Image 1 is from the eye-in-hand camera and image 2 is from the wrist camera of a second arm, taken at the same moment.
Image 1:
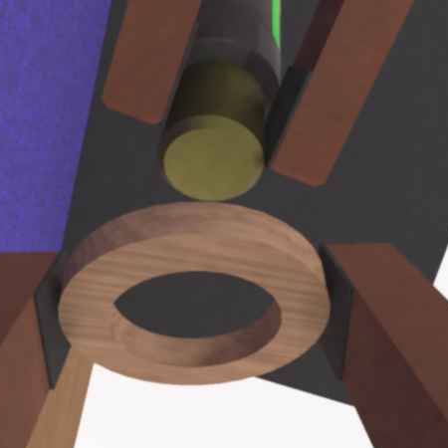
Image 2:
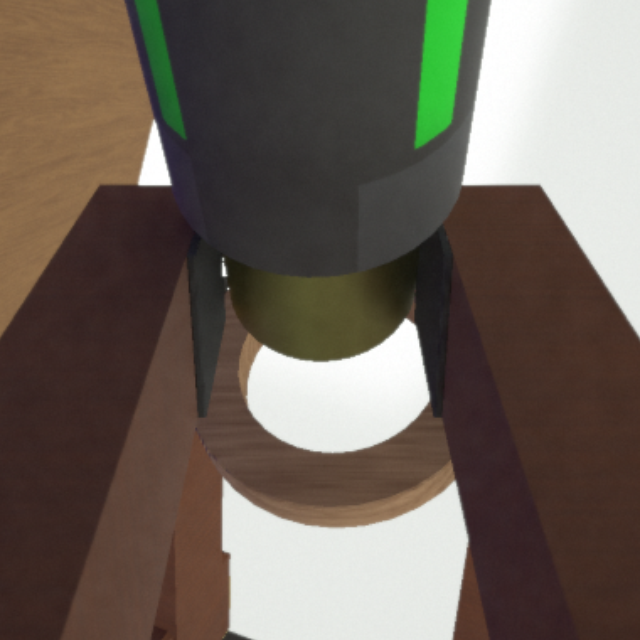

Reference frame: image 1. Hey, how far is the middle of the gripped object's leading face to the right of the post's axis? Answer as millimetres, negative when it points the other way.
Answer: -0.1
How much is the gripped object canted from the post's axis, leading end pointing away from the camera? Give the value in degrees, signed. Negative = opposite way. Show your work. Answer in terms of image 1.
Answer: Leading end at (194, 294)
10 mm back along its center line: (195, 336)
If it were straight, that would be at (189, 336)
The difference has a component of 0.6 px nearer to the camera
At about 2.66 px/mm, that's 0.6 / 2.66 = 0.2 mm
Its tail end leans asin(0.2 / 10) = 1° that way, so its leading end points further from the camera
So: 1
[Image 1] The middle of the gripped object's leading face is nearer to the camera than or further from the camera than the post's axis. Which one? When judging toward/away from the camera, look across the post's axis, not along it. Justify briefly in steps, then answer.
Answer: Image 1: leading end at (194, 294), post at (209, 167)
Image 2: leading end at (338, 359), post at (322, 288)
Let g be the gap along the axis, d the offset away from image 1's camera, and s the offset to the right in image 1
s ≈ -0.1 mm
In image 1 it looks 25.5 mm out along the axis: 0.65 g + 0.76 d = 25.5
In image 2 it looks 12.0 mm out along the axis: 0.56 g - 0.79 d + 0.26 s = 12.0
Solving: g = 31.2 mm, d = 6.9 mm
So: further
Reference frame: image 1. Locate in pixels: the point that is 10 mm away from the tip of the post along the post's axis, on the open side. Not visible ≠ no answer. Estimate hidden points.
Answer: (205, 198)
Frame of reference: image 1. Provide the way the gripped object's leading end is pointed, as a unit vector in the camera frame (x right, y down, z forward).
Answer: [-0.03, -0.81, 0.59]
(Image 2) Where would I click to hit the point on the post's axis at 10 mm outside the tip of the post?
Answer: (324, 327)
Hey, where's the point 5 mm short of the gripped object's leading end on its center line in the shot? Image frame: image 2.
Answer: (341, 374)
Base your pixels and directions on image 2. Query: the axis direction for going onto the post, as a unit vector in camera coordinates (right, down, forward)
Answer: [-0.03, -0.59, -0.81]
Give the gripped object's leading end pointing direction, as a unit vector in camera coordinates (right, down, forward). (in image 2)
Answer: [-0.13, -0.63, -0.77]
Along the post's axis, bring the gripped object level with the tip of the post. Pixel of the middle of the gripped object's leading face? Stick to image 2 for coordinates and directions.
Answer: (335, 248)
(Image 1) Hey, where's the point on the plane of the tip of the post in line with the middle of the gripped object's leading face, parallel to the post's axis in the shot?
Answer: (206, 189)
